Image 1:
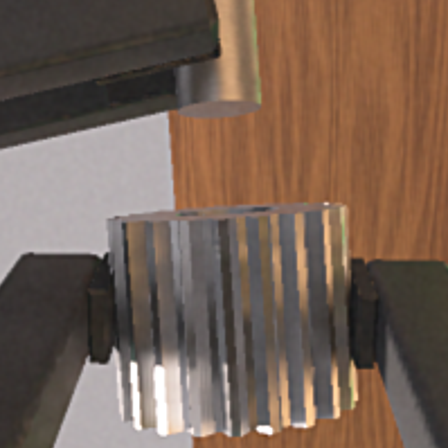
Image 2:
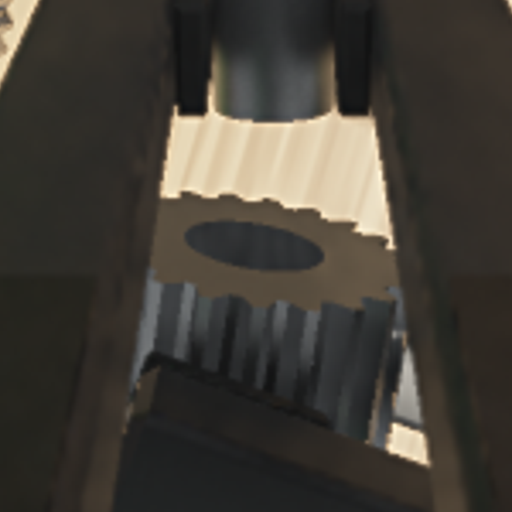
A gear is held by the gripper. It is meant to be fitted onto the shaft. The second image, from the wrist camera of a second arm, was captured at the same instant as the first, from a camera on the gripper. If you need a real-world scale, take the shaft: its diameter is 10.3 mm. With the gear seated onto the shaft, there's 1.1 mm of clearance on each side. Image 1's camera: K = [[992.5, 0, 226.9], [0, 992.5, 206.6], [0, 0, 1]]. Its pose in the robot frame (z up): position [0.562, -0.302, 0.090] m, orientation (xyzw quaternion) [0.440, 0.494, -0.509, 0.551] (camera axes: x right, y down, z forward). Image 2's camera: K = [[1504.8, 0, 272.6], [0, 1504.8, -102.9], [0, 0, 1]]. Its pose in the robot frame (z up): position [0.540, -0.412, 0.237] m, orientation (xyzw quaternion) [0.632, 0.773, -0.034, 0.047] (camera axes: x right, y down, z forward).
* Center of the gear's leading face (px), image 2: (254, 245)
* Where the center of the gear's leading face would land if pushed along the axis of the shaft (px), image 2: (253, 107)
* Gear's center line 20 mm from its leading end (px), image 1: (236, 372)
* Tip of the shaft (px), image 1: (219, 109)
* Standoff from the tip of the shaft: 0.0124 m
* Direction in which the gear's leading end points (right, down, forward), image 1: [-0.06, -1.00, -0.05]
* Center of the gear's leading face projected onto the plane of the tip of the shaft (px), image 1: (220, 112)
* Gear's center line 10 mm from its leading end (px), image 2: (237, 353)
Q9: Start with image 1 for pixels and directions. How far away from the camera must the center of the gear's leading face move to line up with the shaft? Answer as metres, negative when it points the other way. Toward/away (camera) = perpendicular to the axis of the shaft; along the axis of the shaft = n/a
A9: -0.0017
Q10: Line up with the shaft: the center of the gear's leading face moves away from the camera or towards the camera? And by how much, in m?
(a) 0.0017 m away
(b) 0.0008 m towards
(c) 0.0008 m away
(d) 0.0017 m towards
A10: d
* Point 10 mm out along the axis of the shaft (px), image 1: (224, 190)
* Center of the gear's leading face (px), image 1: (226, 211)
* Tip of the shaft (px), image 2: (273, 108)
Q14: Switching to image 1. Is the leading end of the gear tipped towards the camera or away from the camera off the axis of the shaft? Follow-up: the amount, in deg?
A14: Towards, 9°
